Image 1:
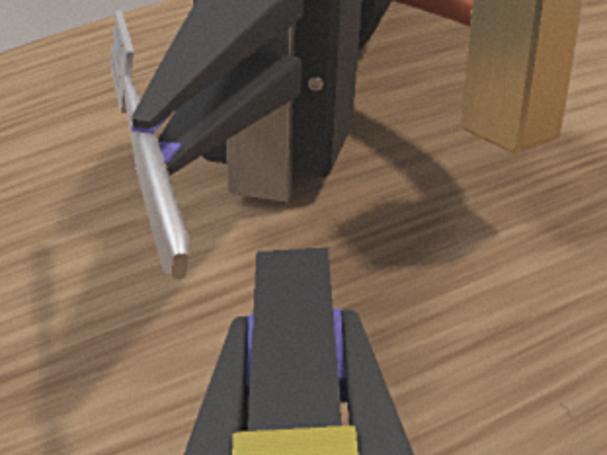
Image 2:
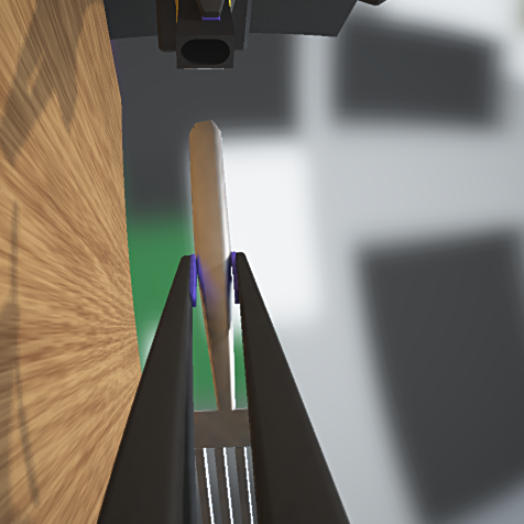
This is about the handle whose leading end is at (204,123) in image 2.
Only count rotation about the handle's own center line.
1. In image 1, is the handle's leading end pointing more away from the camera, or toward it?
toward
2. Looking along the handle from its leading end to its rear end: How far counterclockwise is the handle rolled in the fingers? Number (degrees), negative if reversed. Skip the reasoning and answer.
-10
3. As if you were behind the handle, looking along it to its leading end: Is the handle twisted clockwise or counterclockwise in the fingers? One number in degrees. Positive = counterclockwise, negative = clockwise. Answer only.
10
